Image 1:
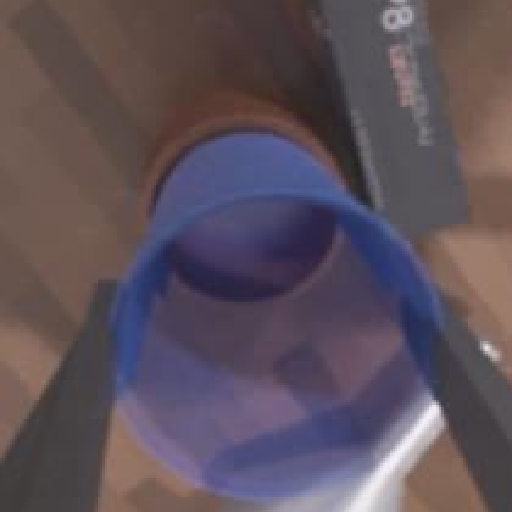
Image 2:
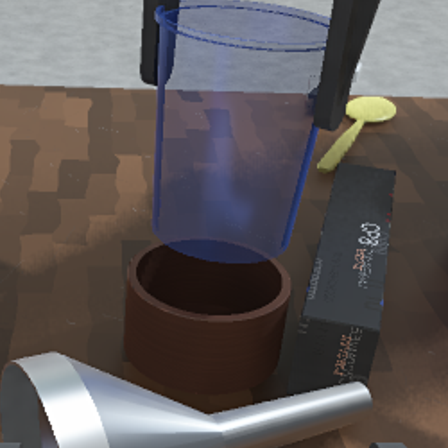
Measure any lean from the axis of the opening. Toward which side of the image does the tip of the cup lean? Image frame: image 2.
Left

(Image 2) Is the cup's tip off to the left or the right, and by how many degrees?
The left, 1.9°

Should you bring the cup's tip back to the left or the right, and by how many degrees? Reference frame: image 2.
The right, 1.9°

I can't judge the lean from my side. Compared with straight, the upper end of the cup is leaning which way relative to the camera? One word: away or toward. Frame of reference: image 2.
away

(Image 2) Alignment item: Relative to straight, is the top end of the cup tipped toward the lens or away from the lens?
The top end is tipped 3.4° away from the lens.

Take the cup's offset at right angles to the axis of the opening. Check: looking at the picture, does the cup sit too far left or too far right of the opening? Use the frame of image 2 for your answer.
Too far right

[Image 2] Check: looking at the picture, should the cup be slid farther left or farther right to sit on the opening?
Farther left

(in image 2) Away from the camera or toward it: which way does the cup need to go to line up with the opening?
toward
